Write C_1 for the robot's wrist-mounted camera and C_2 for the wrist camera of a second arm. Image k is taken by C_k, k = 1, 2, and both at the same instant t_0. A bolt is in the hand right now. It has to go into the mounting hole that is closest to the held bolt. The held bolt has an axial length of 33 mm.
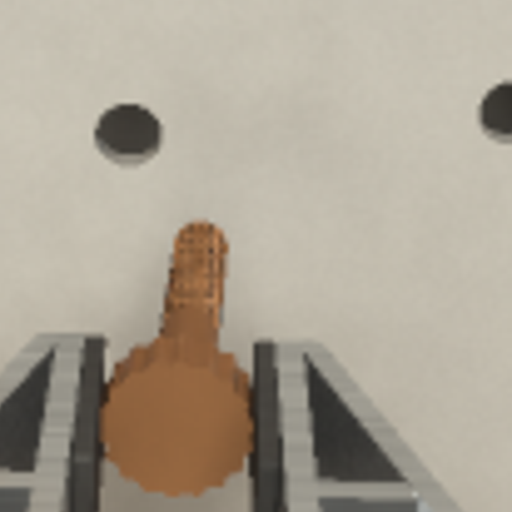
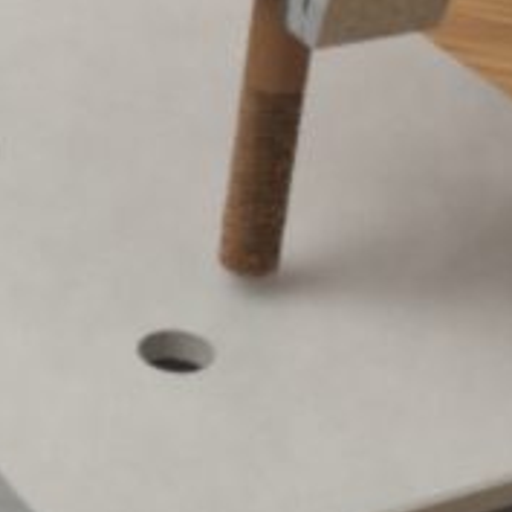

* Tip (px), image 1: (201, 244)
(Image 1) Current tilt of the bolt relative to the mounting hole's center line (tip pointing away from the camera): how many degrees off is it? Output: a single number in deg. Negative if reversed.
-0.3
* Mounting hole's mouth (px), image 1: (128, 135)
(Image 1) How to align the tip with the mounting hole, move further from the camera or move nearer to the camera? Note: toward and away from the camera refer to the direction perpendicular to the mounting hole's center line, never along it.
Nearer
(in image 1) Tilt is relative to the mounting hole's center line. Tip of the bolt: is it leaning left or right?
Right.
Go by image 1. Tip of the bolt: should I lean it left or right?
Left.
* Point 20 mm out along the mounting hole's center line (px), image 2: (197, 127)
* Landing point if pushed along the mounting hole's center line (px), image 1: (201, 234)
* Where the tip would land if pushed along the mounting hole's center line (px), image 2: (245, 285)
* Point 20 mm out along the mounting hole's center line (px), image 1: (119, 228)
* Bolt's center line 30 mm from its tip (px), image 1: (179, 408)
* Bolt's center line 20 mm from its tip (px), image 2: (279, 46)
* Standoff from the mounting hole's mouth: 2.2 mm
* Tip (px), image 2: (248, 261)
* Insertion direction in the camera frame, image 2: [0.03, 0.86, 0.52]
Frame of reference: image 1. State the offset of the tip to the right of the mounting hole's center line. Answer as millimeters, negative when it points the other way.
7.0
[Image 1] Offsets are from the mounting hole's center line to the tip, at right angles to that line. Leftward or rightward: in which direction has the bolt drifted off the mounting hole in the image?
Rightward
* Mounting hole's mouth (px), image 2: (176, 351)
